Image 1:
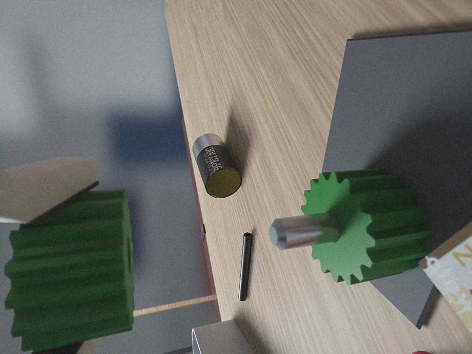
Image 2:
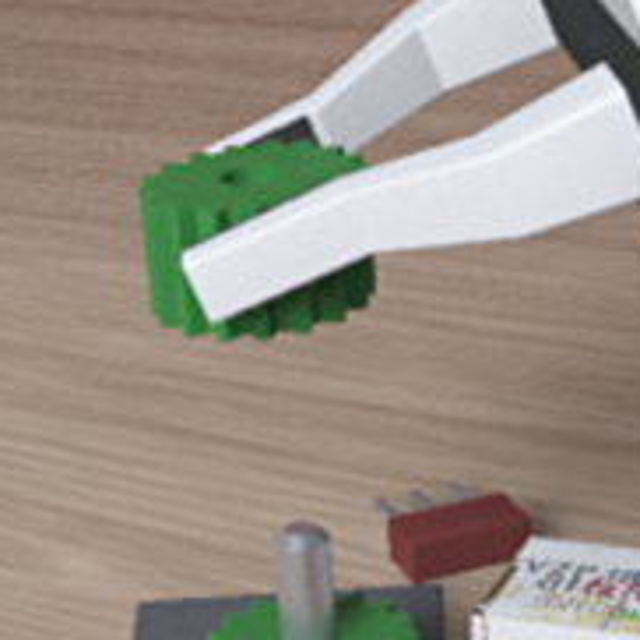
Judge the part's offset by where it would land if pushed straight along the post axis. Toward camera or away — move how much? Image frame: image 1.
3.1 mm toward the camera.

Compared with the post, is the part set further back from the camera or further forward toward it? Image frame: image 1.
Further back

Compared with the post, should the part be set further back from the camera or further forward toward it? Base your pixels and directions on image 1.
Further forward
